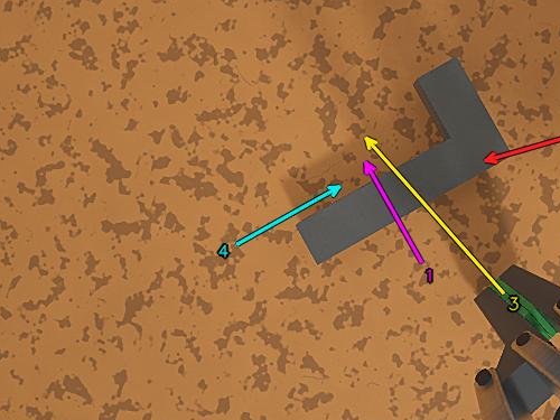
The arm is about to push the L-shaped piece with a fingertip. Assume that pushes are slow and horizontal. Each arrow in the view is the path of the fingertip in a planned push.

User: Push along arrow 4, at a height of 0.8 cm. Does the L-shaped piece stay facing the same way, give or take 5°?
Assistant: Yes
